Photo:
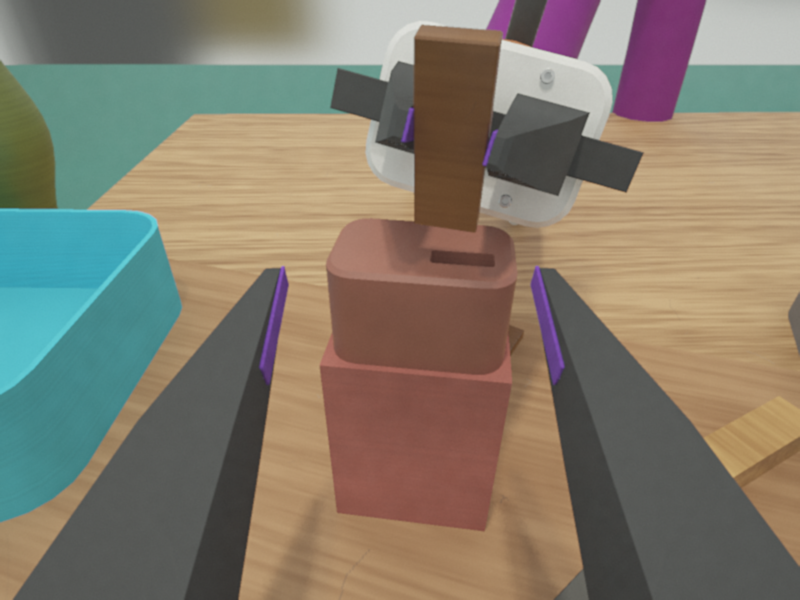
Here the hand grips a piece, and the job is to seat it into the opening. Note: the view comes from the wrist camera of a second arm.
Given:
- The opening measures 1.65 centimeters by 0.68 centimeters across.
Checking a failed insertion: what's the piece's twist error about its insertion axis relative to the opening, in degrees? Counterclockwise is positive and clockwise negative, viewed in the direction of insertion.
-7°
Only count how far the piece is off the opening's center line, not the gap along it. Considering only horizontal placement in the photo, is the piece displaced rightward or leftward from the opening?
It's displaced leftward.
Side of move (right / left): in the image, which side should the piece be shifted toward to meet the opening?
Right
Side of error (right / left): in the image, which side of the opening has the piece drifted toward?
Left
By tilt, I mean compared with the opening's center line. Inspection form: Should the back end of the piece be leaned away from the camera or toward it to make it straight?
The back end should be leaned 16° away from the camera.
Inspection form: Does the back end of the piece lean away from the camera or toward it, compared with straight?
The back end leans 16° toward the camera.
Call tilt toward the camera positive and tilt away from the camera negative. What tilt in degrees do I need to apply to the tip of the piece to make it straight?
+16°
